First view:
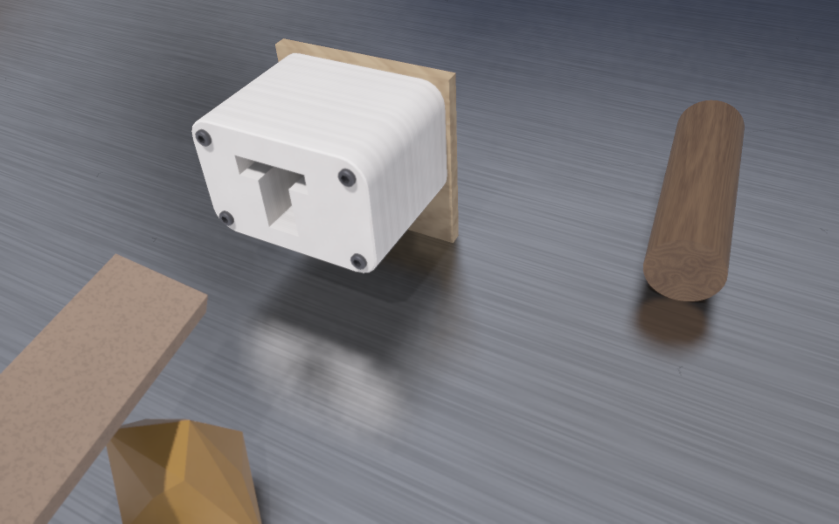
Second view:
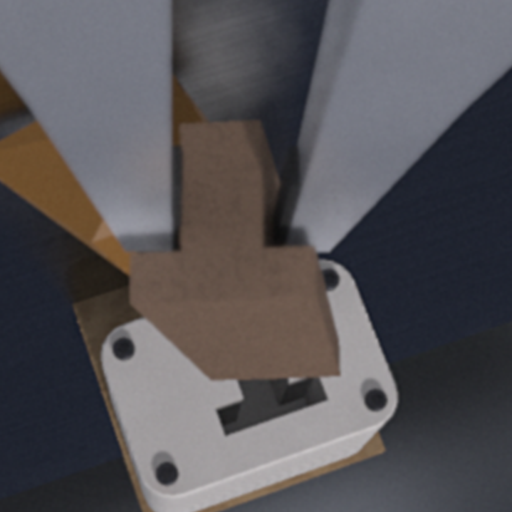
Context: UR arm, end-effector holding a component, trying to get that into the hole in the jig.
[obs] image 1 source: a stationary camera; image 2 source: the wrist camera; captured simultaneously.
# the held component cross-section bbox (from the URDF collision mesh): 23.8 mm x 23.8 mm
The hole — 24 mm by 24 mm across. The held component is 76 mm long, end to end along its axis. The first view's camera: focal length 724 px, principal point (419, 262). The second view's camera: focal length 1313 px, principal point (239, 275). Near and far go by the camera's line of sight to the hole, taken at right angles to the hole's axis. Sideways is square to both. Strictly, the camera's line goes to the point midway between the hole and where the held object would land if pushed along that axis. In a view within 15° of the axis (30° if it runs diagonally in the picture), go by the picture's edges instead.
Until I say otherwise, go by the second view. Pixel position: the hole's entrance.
(258, 367)
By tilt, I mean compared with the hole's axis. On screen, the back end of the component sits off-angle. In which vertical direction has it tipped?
Down
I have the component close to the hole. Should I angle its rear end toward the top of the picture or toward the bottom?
Top
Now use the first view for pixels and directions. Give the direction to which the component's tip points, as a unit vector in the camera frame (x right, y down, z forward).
[0.31, -0.64, 0.71]
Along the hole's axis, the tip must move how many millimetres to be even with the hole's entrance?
47.4 mm
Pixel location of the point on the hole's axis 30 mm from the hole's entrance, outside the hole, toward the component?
(207, 262)
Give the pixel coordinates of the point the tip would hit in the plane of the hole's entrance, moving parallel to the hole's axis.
(276, 199)
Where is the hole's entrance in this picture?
(276, 199)
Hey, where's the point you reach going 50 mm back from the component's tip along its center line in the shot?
(18, 479)
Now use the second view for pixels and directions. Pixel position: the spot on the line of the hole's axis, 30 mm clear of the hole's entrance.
(267, 335)
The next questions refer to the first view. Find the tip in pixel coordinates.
(161, 305)
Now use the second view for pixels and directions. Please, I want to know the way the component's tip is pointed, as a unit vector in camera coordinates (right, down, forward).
[0.11, 0.21, 0.97]
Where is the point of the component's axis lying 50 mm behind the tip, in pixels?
(243, 254)
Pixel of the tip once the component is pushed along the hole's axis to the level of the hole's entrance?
(258, 367)
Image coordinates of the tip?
(273, 314)
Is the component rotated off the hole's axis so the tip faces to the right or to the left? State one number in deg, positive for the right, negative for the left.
9
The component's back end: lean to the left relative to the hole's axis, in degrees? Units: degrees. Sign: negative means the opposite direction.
9
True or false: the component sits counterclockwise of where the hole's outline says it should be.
False.
